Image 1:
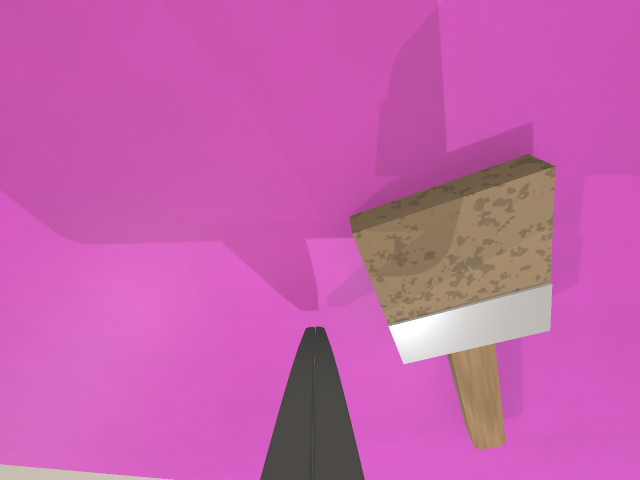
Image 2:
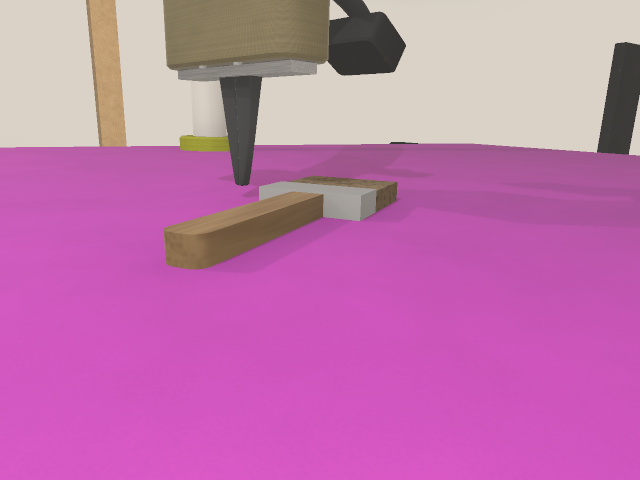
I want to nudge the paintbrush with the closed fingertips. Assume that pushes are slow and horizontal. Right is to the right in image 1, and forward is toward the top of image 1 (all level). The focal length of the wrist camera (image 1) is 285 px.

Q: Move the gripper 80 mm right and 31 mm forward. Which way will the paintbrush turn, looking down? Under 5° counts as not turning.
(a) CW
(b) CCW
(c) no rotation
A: a

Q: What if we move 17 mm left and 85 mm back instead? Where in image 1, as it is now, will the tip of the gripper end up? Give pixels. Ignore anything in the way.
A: [286, 428]

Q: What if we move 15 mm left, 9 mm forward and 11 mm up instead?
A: [273, 338]

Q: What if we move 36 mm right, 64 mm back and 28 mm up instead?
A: [394, 474]
